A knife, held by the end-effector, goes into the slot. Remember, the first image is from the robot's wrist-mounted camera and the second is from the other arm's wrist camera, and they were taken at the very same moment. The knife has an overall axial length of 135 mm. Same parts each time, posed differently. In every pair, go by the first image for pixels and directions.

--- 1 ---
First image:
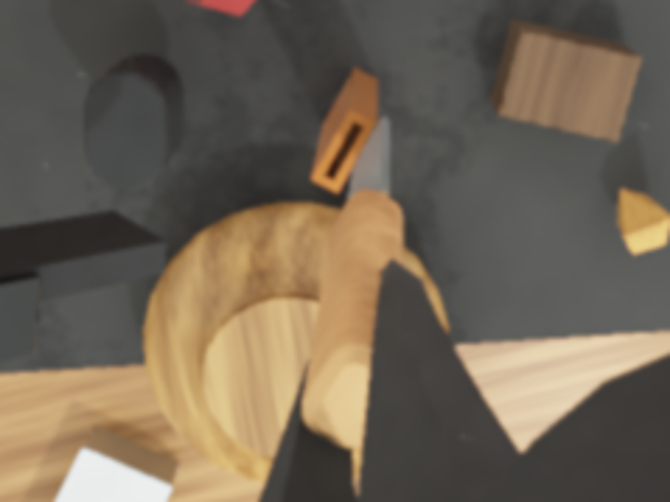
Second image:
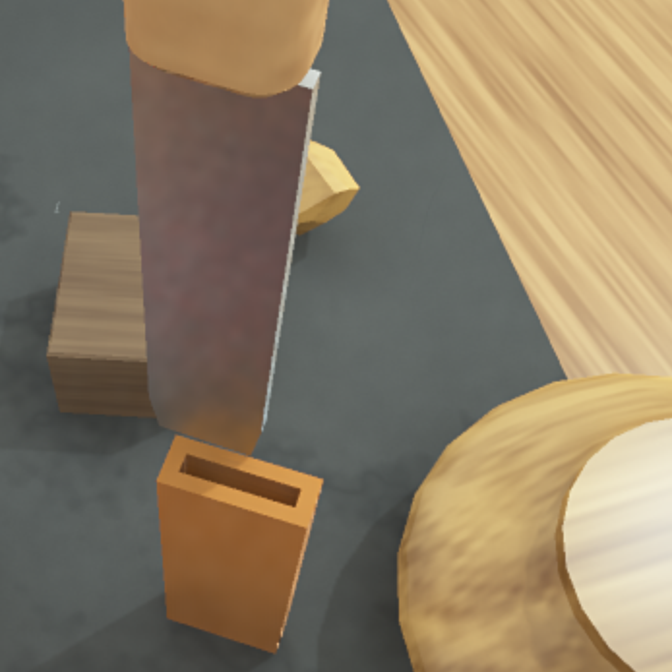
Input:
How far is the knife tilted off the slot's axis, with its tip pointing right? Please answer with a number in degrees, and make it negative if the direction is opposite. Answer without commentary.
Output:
1

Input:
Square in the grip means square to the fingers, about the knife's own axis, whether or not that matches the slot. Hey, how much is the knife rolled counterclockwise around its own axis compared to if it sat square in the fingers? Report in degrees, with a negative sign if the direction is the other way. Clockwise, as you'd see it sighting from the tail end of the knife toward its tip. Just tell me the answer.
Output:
8

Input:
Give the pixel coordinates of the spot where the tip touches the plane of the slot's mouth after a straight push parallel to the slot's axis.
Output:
(371, 138)

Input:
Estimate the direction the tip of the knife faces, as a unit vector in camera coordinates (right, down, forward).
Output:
[0.01, -0.21, 0.98]

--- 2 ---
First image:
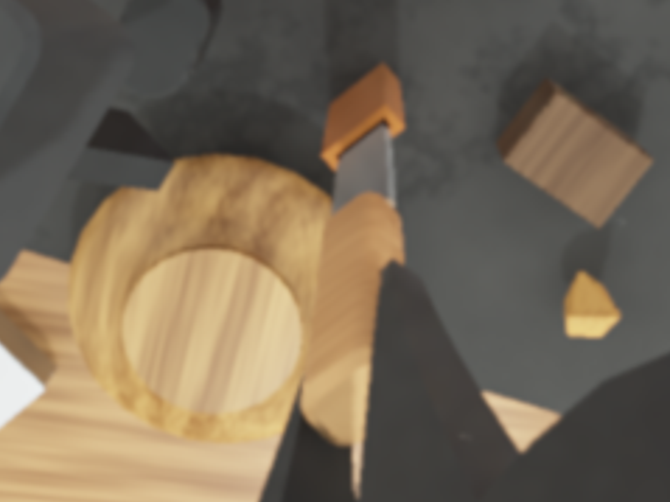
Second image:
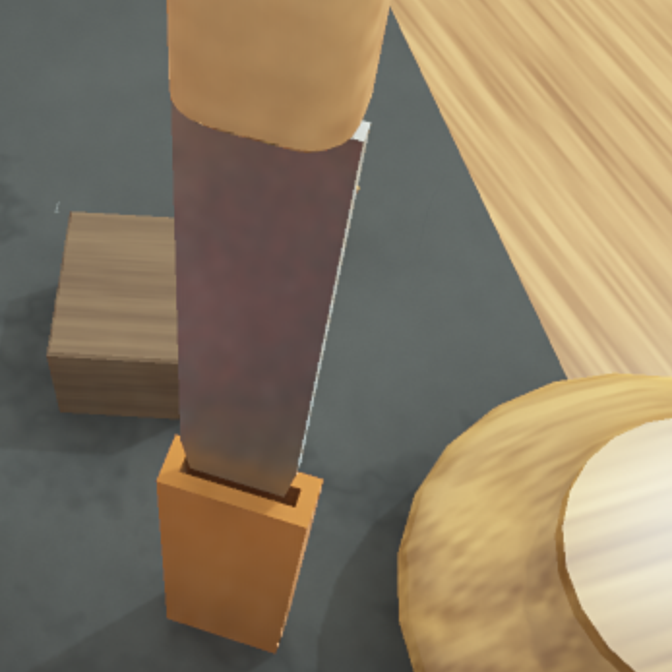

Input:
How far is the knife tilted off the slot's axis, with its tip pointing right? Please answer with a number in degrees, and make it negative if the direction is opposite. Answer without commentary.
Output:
0

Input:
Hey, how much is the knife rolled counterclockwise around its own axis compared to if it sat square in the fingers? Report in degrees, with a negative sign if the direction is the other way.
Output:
-14

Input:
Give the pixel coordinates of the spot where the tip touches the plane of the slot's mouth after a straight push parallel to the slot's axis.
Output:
(364, 140)

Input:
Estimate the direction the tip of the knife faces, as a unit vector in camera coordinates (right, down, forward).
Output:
[-0.01, -0.21, 0.98]

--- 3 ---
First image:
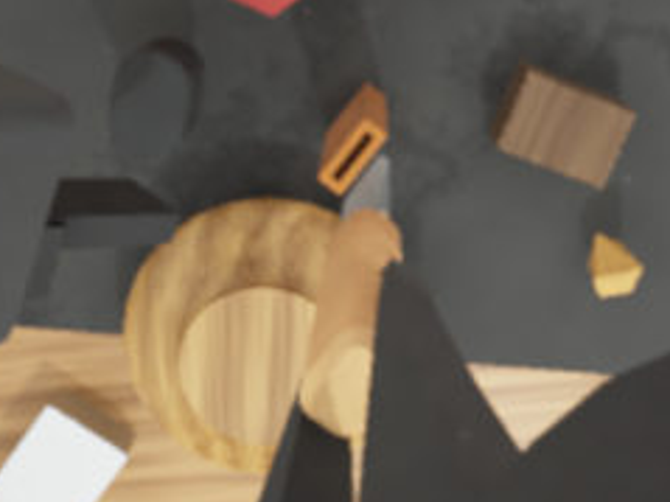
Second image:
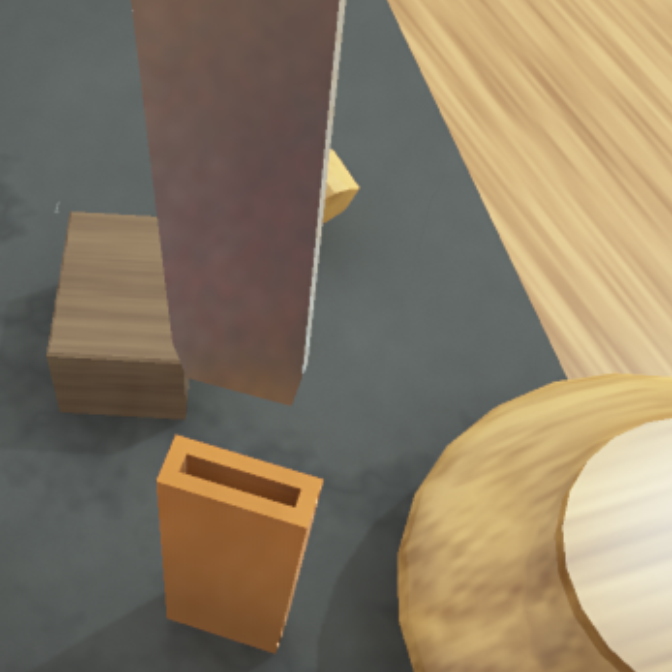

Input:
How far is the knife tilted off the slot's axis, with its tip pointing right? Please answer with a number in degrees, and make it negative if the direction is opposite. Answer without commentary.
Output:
0

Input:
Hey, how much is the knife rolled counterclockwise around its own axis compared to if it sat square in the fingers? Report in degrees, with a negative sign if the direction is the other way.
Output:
0

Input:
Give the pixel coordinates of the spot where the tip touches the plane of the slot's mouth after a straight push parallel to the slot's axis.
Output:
(366, 159)

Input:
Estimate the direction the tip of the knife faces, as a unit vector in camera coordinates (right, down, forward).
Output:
[0.00, -0.12, 0.99]

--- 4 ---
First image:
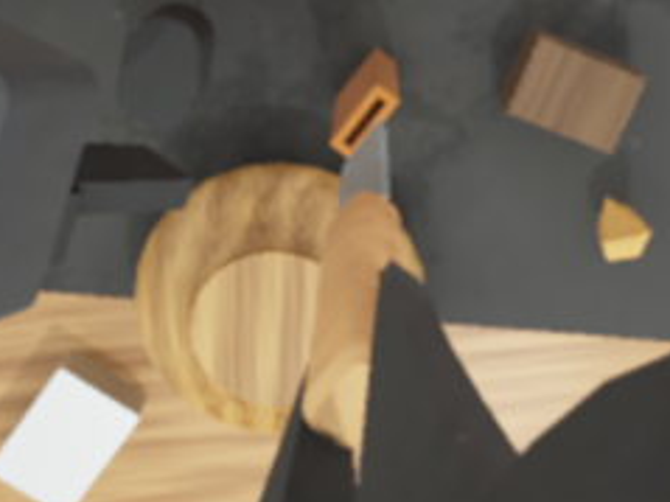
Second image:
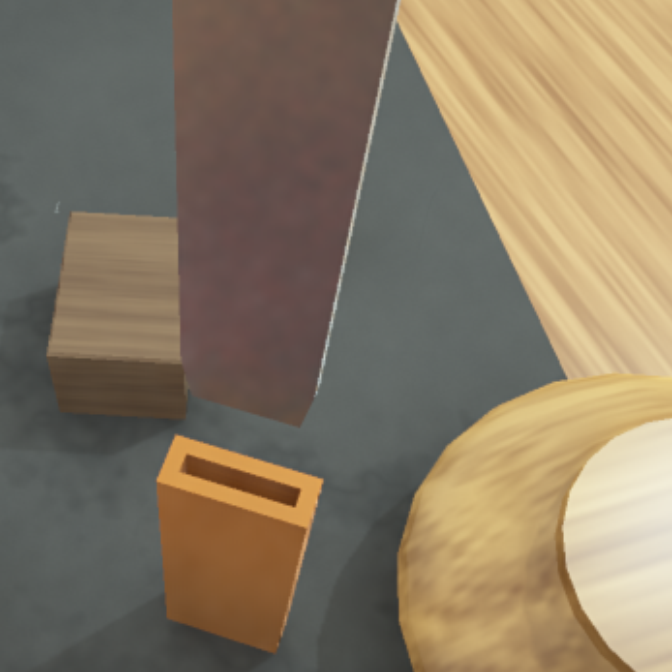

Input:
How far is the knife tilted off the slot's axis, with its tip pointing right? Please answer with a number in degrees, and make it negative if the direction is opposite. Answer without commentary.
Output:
0

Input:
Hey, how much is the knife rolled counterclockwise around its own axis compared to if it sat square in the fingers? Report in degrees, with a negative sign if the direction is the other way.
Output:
0

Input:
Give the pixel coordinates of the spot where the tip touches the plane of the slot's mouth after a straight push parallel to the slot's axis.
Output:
(364, 122)

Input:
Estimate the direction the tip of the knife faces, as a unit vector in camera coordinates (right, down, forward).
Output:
[-0.01, -0.21, 0.98]

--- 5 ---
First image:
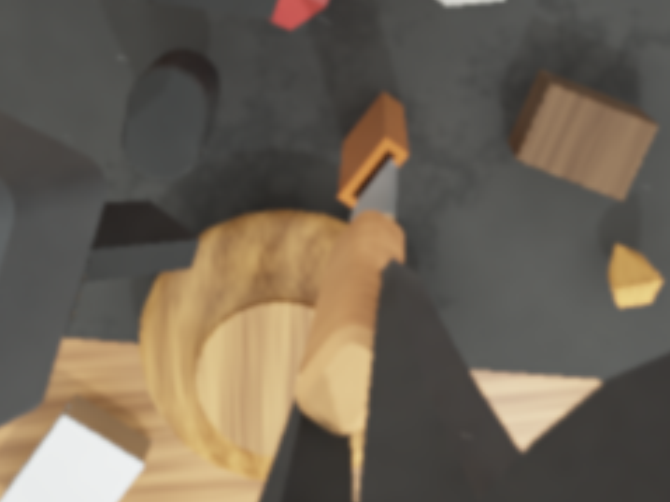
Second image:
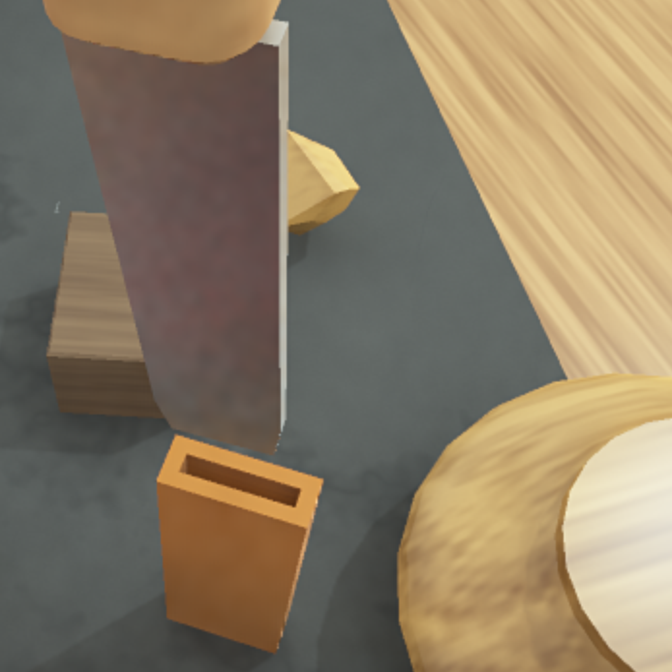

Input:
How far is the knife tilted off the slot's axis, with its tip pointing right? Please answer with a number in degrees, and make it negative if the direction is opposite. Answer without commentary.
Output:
2

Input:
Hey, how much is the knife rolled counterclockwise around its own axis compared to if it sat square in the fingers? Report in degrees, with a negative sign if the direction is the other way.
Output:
0

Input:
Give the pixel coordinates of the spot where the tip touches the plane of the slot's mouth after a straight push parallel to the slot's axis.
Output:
(375, 167)

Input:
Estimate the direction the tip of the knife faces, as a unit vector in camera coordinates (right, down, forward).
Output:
[0.02, -0.10, 0.99]

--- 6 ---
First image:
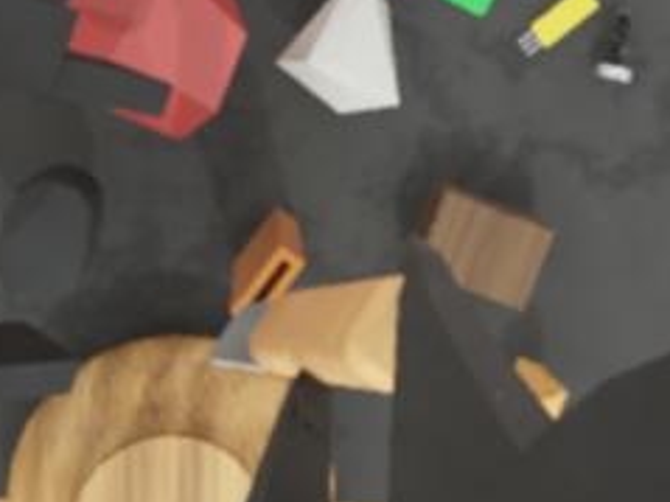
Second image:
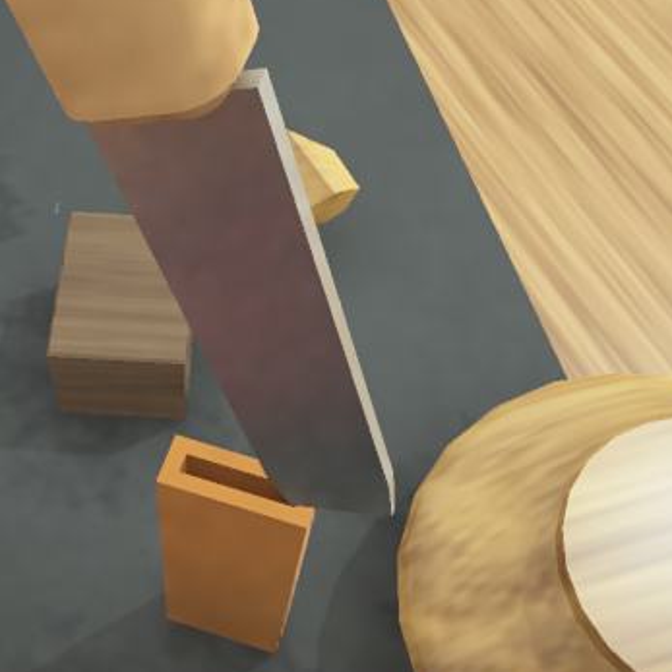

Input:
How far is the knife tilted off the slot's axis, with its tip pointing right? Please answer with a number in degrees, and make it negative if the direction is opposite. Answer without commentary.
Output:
-12

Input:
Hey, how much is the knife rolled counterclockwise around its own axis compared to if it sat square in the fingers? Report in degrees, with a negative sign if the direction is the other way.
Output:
0

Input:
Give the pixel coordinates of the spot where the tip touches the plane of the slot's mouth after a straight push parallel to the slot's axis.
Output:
(226, 326)

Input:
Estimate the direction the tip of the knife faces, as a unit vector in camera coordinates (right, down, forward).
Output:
[-0.34, 0.25, 0.91]
